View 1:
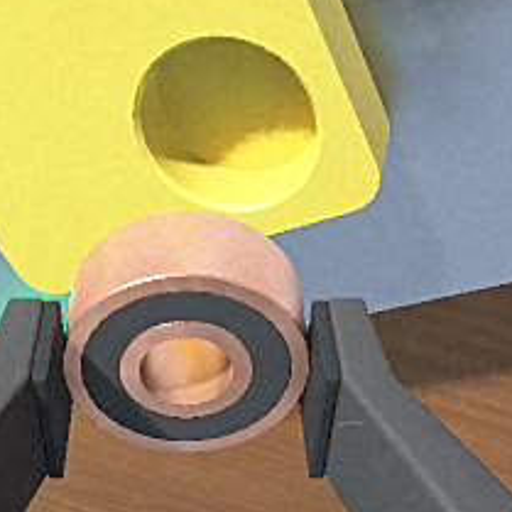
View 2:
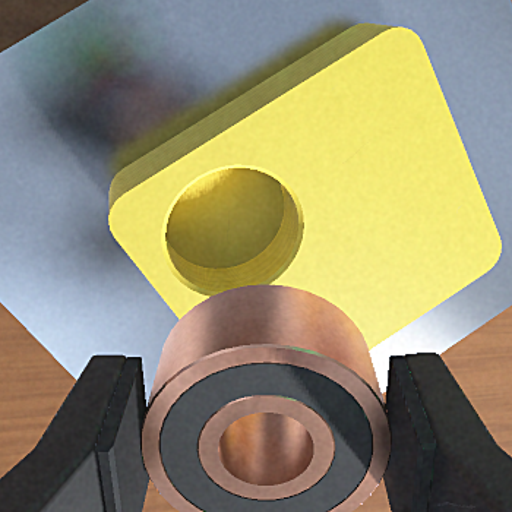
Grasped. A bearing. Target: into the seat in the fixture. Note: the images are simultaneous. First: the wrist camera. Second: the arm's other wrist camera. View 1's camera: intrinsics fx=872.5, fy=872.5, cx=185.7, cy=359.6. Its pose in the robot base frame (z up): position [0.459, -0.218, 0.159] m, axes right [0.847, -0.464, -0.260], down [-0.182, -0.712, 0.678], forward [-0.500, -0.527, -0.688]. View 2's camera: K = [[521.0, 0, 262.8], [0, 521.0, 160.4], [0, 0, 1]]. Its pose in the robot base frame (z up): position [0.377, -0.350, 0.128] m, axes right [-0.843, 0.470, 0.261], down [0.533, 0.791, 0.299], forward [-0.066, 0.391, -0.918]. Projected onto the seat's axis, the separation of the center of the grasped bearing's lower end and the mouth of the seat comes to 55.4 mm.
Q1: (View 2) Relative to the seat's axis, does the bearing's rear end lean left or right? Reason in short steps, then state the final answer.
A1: Leading end at (265,376)
10 mm back along its center line: (265,423)
If it were straight, that would be at (282,420)
The difference has a component of 16.5 px left
At about 6.59 px/mm, that's 16.5 / 6.59 = 2.5 mm
Its rear end leans asin(2.5 / 10) = 14° that way, so its leading end points right
So: Left
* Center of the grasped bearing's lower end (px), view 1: (186,307)
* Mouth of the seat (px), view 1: (225,130)
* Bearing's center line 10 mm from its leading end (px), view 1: (186,350)
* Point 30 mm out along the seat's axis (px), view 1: (187,212)
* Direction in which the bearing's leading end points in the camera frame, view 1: [0.00, -0.69, 0.72]
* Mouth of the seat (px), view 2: (235,234)
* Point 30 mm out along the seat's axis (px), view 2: (264,292)
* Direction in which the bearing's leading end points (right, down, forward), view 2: [0.00, -0.33, 0.95]
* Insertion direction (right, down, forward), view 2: [-0.26, -0.30, 0.92]
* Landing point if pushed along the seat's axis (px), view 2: (211,237)
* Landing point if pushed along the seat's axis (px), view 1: (256,134)
